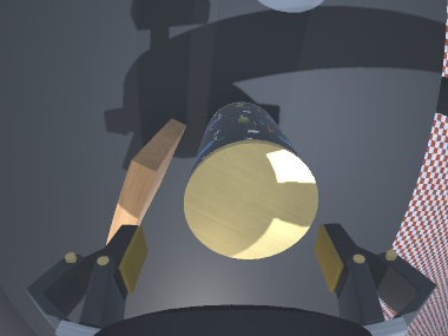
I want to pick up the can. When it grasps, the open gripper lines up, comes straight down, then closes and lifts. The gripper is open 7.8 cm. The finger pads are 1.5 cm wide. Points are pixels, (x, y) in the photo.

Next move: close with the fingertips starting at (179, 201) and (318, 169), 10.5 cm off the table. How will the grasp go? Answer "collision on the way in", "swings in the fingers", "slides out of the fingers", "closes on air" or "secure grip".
secure grip
